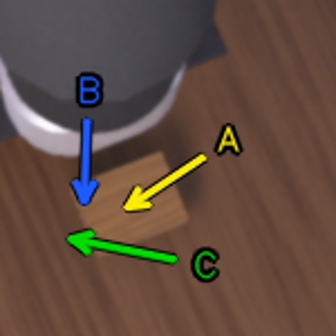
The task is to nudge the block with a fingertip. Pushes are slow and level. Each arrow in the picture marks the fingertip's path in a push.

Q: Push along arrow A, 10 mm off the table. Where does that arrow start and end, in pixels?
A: From (202, 157) to (128, 207)

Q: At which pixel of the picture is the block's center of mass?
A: (129, 204)

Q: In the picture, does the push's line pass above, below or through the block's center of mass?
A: Through it

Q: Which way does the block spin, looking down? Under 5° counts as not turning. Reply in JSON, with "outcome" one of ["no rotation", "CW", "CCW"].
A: {"outcome": "no rotation"}
